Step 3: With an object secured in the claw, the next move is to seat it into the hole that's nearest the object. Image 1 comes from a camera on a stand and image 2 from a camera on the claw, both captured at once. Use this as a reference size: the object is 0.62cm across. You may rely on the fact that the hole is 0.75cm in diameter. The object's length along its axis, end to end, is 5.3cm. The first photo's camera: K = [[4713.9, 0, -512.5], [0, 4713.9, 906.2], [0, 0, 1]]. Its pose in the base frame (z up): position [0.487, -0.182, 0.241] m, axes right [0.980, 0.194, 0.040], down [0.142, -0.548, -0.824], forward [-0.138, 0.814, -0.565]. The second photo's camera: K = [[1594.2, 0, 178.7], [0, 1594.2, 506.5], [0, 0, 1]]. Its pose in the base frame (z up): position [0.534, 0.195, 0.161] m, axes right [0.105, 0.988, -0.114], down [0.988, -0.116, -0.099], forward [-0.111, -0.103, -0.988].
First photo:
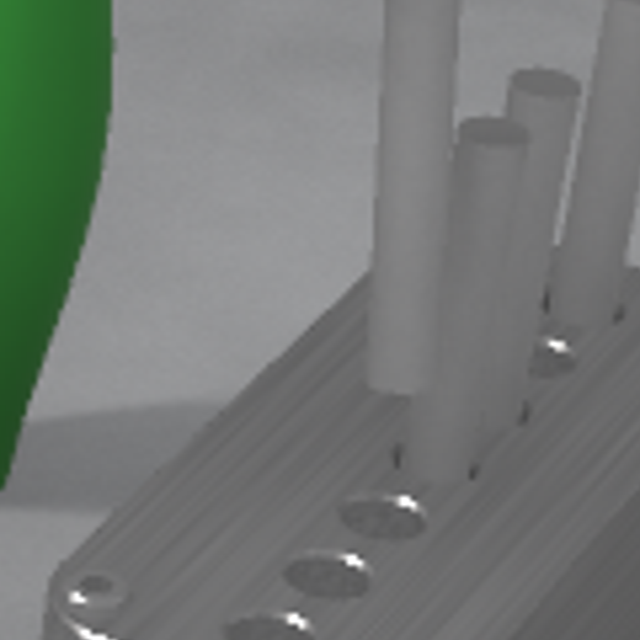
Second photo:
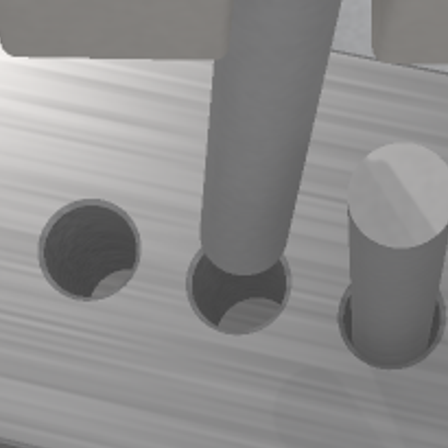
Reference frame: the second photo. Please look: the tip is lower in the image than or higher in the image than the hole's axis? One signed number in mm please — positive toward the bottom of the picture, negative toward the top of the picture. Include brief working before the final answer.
Tip at (243, 233), hole at (238, 282)
Gap along the axis ≈ 12.6 mm
Pushed straight in, it lands at (255, 276)
Its miss has a component of 5.6 px toward the top of the picture
Scale that way ≈ 12.47 px/mm
Offset = 5.6 / 12.47 = 0.4 mm
=> -0.4
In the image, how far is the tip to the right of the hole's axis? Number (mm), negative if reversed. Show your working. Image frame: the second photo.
Tip at (243, 233), hole at (238, 282)
Gap along the axis ≈ 12.6 mm
Pushed straight in, it lands at (255, 276)
Its miss has a component of 17.0 px to the right
Scale that way ≈ 12.7 px/mm
Offset = 17.0 / 12.7 = 1.3 mm
=> 1.3
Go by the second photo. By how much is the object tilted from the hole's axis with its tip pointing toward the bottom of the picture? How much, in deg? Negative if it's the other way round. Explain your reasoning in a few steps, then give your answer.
Tip at (243, 233)
30 mm back along its center line: (277, 15)
If it were straight, that would be at (200, 79)
The difference has a component of 63.5 px toward the top of the picture
At about 18.46 px/mm, that's 63.5 / 18.46 = 3.4 mm
Its rear end leans asin(3.4 / 30) = 7° that way, so its tip points toward the bottom of the picture
=> 7
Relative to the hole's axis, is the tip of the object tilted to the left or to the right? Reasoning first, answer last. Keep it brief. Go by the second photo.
Tip at (243, 233)
30 mm back along its center line: (277, 15)
If it were straight, that would be at (200, 79)
The difference has a component of 76.0 px to the right
At about 19.08 px/mm, that's 76.0 / 19.08 = 4.0 mm
Its rear end leans asin(4.0 / 30) = 8° that way, so its tip points to the left
=> left
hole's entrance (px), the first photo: (383, 516)
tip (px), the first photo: (401, 382)
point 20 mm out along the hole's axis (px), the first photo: (417, 312)
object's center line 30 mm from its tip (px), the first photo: (420, 41)
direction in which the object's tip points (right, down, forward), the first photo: [0.03, 0.90, 0.42]
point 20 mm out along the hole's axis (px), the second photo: (215, 210)
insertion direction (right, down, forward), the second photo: [0.11, 0.10, 0.99]
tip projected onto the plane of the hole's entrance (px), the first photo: (380, 508)
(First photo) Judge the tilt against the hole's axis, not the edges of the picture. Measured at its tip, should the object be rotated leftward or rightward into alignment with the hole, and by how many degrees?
Leftward, 6°
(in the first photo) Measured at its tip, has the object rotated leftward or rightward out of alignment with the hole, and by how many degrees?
Rightward, 6°
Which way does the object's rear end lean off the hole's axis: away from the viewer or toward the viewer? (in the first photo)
away
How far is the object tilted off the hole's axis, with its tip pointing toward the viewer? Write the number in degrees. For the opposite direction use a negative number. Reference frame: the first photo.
8
